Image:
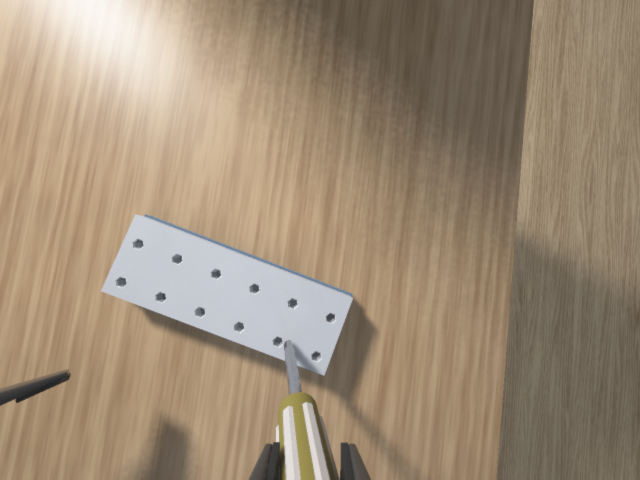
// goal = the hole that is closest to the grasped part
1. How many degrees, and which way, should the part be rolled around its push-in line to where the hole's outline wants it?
20° clockwise.
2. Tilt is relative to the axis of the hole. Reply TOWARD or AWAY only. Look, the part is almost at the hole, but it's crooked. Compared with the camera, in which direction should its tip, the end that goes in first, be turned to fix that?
AWAY
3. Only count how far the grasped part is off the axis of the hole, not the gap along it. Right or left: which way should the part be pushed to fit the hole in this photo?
It should be pushed to the left.
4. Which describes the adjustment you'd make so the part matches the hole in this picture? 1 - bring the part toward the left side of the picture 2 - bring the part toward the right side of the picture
1
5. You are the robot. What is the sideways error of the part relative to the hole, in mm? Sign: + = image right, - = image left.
+6.8 mm
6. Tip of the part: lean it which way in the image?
Right
